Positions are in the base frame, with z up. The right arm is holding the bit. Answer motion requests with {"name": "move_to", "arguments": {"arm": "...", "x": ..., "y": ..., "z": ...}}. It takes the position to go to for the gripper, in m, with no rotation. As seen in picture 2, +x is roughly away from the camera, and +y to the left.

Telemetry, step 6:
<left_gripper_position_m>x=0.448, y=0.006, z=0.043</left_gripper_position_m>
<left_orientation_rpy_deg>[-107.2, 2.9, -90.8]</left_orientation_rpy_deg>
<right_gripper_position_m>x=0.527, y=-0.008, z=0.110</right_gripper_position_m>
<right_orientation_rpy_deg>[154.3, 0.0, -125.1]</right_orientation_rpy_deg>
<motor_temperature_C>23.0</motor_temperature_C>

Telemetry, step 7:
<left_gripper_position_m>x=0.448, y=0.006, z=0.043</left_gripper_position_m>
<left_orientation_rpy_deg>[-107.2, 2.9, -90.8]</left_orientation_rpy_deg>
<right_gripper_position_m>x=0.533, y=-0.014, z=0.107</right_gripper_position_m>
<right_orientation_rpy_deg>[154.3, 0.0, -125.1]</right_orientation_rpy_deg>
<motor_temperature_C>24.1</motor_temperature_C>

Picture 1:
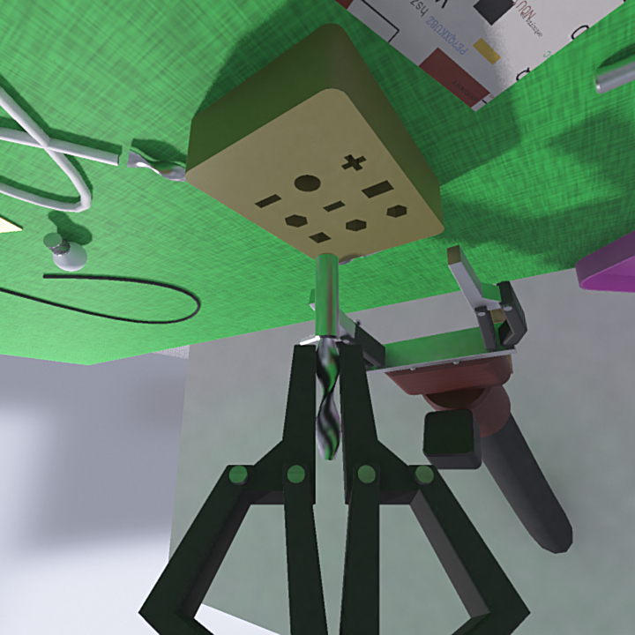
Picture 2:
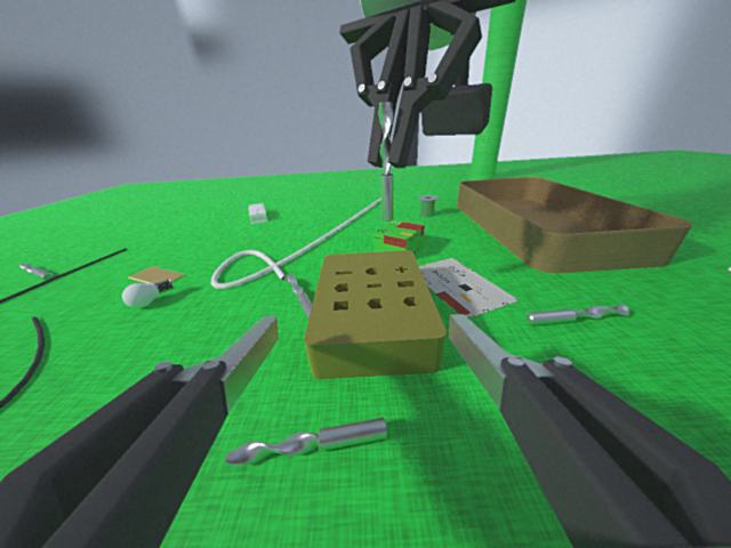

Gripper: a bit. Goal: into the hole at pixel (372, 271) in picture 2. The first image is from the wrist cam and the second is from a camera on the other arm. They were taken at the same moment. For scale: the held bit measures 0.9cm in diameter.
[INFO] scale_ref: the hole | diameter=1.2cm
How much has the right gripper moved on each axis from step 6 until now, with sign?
x=0.006, y=-0.006, z=-0.003

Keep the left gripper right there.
{"name": "move_to", "arguments": {"arm": "left", "x": 0.448, "y": 0.006, "z": 0.043}}

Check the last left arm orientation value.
[-107.2, 2.9, -90.8]
